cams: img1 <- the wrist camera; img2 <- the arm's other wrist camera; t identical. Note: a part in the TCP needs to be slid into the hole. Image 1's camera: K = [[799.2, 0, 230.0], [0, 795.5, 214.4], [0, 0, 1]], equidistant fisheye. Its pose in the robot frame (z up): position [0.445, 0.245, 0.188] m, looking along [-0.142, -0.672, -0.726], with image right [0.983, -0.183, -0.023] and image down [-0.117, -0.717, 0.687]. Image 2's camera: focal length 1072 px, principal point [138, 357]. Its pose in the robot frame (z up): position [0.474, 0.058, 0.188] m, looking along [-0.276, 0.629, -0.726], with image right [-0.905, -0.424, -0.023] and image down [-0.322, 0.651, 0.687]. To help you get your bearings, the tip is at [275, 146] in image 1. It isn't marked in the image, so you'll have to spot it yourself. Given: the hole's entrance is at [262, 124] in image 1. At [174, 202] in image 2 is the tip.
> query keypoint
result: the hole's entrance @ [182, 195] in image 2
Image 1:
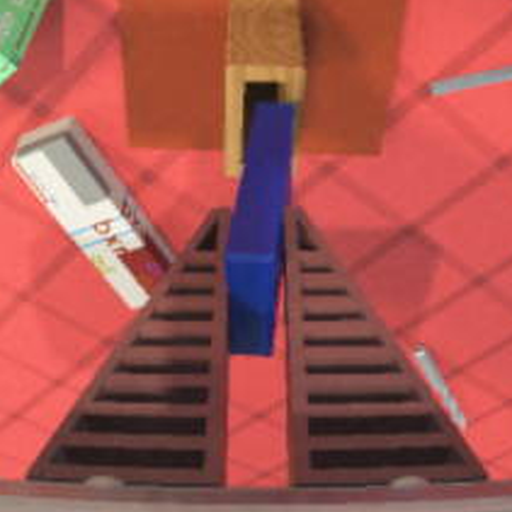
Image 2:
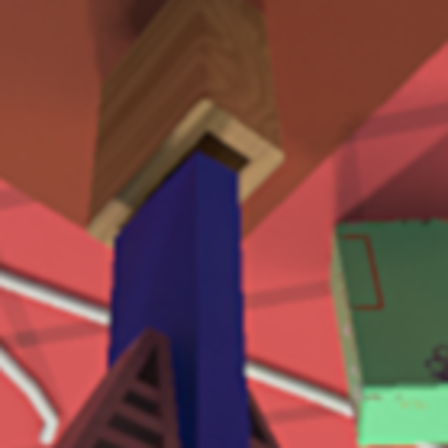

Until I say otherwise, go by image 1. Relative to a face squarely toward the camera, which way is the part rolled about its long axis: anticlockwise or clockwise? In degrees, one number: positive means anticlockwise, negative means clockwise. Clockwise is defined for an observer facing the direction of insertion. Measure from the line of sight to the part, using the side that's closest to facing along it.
7

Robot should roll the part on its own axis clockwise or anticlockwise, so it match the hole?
clockwise

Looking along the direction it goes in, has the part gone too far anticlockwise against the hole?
Yes

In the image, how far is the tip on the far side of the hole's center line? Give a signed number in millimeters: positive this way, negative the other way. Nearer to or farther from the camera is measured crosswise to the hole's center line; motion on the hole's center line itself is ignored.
2

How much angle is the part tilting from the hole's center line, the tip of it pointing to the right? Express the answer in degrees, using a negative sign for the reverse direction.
5

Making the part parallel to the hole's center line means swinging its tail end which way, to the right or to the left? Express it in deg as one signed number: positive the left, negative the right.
-5

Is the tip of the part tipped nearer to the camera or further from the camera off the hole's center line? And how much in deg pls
Further, 9 degrees

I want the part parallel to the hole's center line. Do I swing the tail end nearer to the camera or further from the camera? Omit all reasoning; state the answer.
Further
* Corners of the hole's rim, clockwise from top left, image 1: [243, 80], [286, 81], [280, 165], [240, 164]
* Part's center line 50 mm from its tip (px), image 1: [250, 300]
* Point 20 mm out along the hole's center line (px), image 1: [263, 185]
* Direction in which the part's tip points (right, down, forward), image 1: [0.12, -0.56, 0.82]
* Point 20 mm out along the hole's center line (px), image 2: [183, 277]
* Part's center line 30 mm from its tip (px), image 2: [172, 365]
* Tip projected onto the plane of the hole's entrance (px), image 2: [174, 180]
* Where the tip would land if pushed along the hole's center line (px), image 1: [274, 130]

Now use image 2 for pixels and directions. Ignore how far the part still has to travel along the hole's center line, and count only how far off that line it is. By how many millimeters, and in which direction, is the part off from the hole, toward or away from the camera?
3 mm toward the camera

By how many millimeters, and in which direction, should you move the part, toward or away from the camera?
3 mm away from the camera
